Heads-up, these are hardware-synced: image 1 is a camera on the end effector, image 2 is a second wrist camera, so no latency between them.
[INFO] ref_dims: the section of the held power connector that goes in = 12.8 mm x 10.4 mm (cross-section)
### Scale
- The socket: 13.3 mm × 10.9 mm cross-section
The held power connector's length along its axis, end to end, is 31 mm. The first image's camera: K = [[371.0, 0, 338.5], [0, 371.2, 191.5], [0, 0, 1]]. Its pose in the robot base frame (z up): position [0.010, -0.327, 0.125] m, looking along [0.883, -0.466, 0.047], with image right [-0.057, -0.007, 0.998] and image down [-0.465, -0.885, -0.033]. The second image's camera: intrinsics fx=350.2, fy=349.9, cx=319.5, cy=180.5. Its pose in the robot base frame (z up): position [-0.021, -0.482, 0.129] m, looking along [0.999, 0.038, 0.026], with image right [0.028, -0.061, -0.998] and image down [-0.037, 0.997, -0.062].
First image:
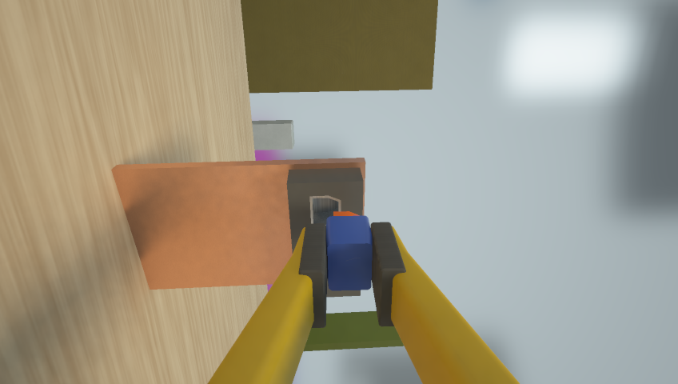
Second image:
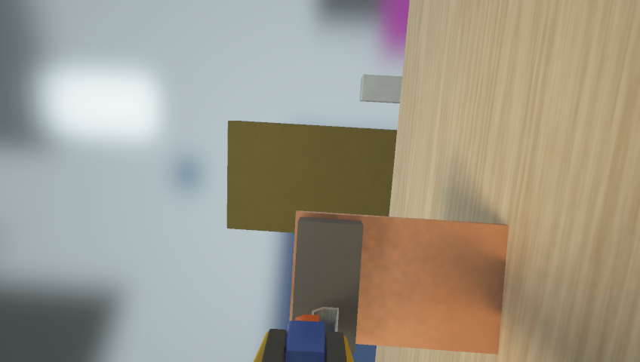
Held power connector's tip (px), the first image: [346, 225]
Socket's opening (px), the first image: [325, 211]
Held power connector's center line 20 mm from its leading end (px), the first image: [348, 251]
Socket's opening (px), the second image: [324, 322]
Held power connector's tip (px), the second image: [306, 327]
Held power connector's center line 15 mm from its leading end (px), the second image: [305, 347]
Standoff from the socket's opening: 9.3 mm
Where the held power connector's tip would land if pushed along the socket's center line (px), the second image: [307, 318]
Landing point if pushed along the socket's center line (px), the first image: [345, 213]
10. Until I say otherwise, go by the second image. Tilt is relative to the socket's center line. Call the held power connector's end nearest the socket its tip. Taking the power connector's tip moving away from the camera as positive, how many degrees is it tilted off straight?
-6°
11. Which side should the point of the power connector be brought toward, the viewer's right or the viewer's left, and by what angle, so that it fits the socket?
The viewer's right, 3°
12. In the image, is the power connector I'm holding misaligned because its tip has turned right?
No
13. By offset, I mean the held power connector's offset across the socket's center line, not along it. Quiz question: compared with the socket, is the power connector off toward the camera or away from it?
Toward it
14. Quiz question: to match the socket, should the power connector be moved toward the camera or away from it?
Away from it
